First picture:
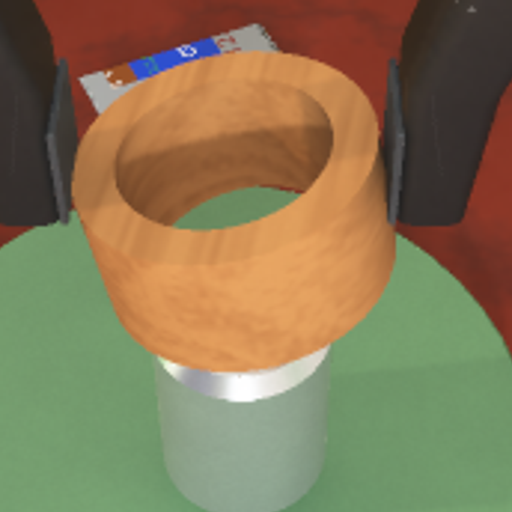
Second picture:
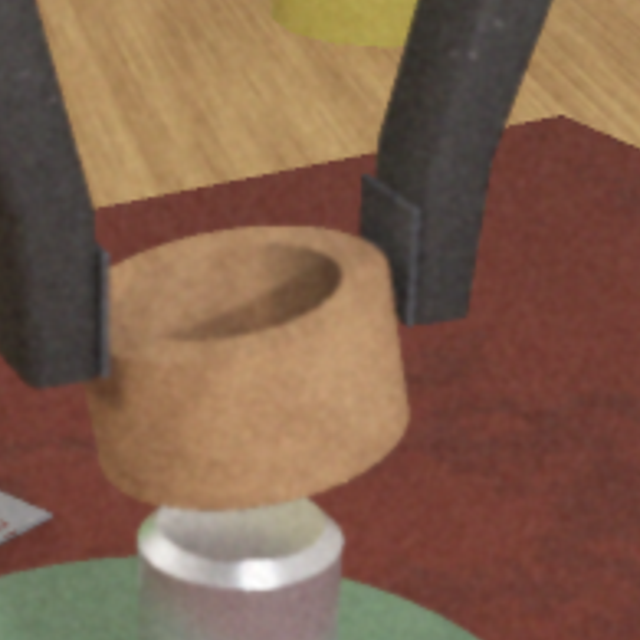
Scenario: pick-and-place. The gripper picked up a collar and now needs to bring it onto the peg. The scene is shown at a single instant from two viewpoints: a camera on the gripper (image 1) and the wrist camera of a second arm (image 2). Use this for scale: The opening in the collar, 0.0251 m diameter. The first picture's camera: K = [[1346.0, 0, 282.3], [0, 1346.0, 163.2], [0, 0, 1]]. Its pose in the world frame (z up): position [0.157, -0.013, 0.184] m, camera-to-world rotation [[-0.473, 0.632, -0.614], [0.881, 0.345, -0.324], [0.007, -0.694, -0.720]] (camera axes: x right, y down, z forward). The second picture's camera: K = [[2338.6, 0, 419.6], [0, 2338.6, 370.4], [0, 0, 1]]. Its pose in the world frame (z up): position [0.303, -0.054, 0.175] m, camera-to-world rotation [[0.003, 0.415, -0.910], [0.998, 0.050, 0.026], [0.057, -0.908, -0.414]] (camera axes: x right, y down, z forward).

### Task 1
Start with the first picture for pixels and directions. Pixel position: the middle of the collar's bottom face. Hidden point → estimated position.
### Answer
(251, 258)

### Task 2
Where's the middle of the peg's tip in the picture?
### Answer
(241, 314)

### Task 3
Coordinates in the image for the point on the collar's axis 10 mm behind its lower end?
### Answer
(236, 199)

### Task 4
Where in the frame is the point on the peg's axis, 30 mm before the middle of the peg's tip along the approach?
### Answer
(237, 147)

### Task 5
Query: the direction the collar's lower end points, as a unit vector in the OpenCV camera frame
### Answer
[0.16, 0.73, 0.67]

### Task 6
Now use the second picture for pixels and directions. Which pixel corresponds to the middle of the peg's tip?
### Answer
(241, 521)

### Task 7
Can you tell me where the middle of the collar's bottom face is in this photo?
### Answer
(254, 434)

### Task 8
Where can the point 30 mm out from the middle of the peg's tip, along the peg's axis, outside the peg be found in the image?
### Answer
(248, 279)

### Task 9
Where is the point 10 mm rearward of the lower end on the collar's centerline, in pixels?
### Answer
(240, 354)

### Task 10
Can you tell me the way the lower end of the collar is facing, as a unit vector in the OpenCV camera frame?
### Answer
[0.12, 0.89, 0.44]

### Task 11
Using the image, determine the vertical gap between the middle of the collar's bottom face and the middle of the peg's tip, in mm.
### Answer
10.9 mm

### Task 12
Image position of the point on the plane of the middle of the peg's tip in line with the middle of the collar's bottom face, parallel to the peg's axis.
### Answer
(252, 519)

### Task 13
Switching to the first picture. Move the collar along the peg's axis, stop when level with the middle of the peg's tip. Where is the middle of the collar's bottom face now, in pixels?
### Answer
(252, 313)

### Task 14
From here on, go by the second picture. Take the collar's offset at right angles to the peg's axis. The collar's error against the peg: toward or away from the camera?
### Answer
Away

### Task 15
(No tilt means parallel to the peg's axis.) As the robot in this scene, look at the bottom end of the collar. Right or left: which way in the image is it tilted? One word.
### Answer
right

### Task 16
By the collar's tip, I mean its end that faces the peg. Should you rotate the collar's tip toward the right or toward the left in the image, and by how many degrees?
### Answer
Toward the left, 10°

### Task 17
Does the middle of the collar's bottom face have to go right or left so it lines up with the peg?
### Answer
left

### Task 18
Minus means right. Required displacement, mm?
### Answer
1.2 mm

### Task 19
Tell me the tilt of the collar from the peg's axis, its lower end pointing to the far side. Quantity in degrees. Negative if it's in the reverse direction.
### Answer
+1
